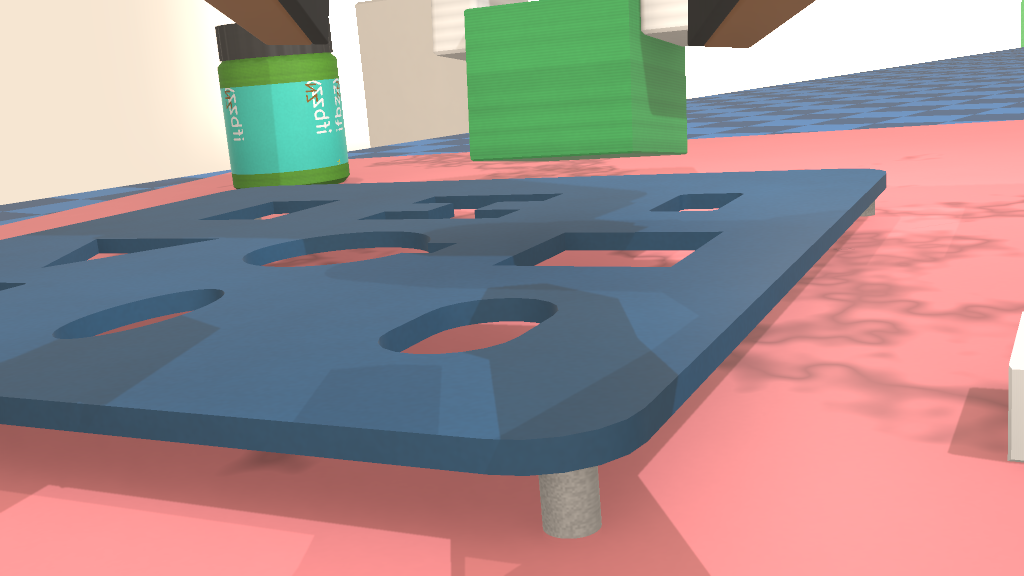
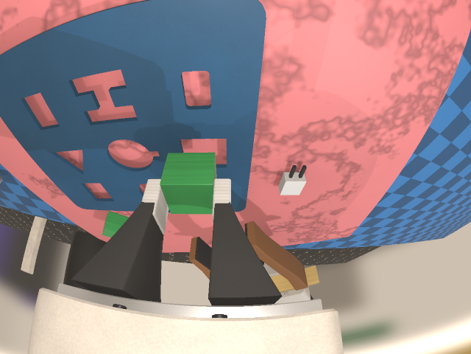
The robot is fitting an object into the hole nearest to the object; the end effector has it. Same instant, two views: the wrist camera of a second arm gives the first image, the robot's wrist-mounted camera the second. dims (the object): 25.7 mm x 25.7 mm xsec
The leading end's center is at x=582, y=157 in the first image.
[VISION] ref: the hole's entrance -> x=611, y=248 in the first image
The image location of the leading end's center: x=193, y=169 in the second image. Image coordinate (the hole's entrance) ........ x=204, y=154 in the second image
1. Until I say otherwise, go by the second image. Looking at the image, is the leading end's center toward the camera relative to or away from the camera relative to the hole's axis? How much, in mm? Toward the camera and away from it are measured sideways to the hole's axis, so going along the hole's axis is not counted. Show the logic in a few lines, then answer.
The second image: leading end at x=193, y=169, hole at x=204, y=154
The first image: leading end at x=582, y=157, hole at x=611, y=248
Let g be the gap along the axis, d the offset away from the second image's camera, and s the offset to the right in the second image
s ≈ -5.5 mm
In the second image it looks 8.8 mm out along the axis: 0.76 g + 0.65 d + 0.02 s = 8.8
In the first image it looks 14.3 mm out along the axis: 0.98 g - 0.15 d - 0.09 s = 14.3
Solving: g = 13.7 mm, d = -2.3 mm
Answer: toward, 2.3 mm
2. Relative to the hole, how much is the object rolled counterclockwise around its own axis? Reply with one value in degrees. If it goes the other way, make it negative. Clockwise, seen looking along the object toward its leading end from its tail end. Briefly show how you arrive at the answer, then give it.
Across its leading end, its midline runs from x=172, y=169 to x=216, y=168
Matched to the hole, that would run from x=172, y=169 to x=216, y=168
So it's rolled about 0°
Answer: 0
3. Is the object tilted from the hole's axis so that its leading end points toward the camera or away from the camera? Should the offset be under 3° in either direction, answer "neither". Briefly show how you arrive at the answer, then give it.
Leading end at x=193, y=169
20 mm back along its center line: x=190, y=197
If it were straight, that would be at x=191, y=199
The difference has a component of 2.2 px toward the camera
At about 0.94 px/mm, that's 2.2 / 0.94 = 2.3 mm
Its tail end leans asin(2.3 / 20) = 7° that way, so its leading end points away from the camera
Answer: away
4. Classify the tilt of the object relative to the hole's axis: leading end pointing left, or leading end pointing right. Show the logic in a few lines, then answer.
Leading end at x=193, y=169
20 mm back along its center line: x=190, y=197
If it were straight, that would be at x=191, y=199
The difference has a component of 1.2 px left
At about 1.91 px/mm, that's 1.2 / 1.91 = 0.6 mm
Its tail end leans asin(0.6 / 20) = 2° that way, so its leading end points right
Answer: right
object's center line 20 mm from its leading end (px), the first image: x=578, y=26
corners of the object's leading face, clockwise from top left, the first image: x=470, y=161, x=632, y=153, x=687, y=154, x=541, y=161
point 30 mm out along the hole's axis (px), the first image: x=598, y=47
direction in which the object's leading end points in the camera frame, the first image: [0.04, 0.99, 0.09]
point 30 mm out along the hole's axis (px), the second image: x=201, y=196
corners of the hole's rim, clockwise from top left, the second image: x=179, y=139, x=226, y=138, x=226, y=167, x=186, y=168
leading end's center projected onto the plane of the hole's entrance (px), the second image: x=195, y=151
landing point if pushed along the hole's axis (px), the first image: x=588, y=244
